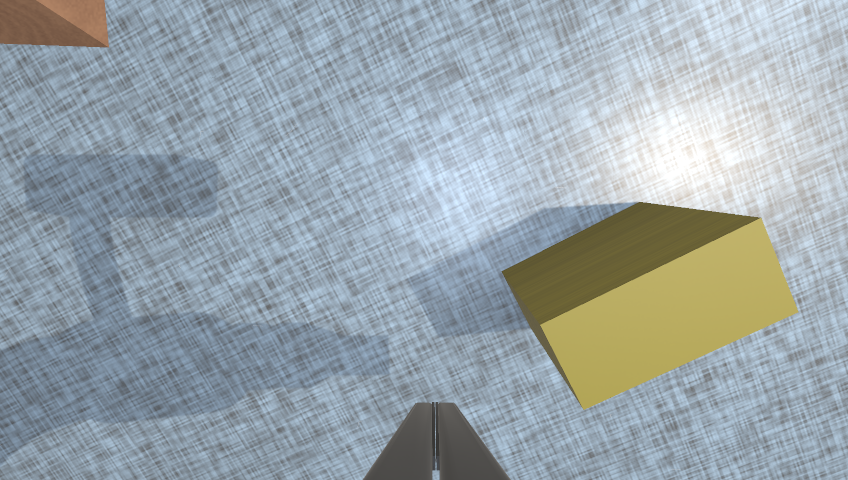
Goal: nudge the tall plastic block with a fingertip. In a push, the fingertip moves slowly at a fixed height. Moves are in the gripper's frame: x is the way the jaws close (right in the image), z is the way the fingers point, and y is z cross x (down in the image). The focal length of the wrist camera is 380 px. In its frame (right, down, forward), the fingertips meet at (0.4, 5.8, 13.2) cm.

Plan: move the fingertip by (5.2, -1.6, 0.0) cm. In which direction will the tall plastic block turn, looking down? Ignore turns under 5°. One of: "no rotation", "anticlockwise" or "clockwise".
anticlockwise

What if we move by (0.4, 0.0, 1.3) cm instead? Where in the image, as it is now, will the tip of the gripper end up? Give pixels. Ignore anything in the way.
(445, 387)
